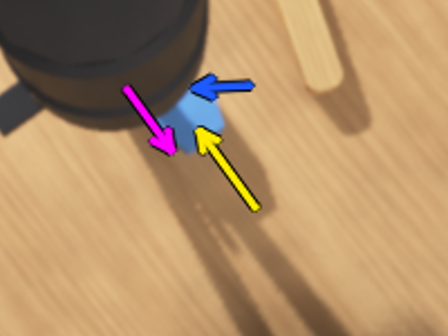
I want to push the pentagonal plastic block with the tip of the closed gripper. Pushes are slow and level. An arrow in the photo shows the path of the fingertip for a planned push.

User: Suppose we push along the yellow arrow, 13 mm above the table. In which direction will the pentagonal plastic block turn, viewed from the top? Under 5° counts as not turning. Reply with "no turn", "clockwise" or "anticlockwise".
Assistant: no turn

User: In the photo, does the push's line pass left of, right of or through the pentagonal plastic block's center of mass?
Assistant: Through it

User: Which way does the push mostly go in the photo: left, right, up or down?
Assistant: up

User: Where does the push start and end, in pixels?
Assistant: From (255, 207) to (199, 131)
